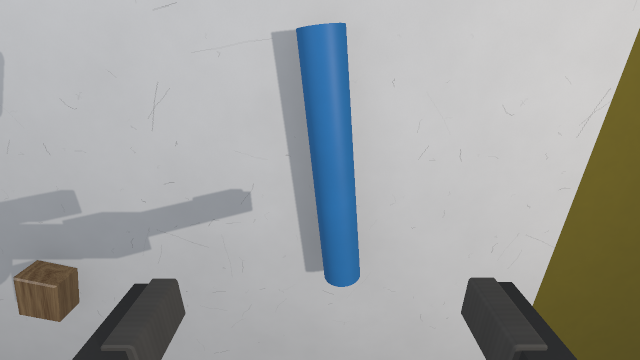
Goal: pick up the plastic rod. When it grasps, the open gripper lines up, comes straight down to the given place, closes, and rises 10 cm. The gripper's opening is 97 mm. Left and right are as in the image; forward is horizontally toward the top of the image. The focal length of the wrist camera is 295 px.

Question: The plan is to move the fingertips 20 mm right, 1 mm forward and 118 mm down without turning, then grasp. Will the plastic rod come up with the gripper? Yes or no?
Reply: Yes

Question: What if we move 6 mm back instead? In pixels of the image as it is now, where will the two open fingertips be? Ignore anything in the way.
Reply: (185, 310) and (460, 309)

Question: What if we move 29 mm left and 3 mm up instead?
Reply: (91, 303) and (381, 303)

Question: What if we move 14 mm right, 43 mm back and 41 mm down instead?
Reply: (257, 300) and (440, 300)

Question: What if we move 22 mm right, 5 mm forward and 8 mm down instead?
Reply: (249, 269) and (517, 268)
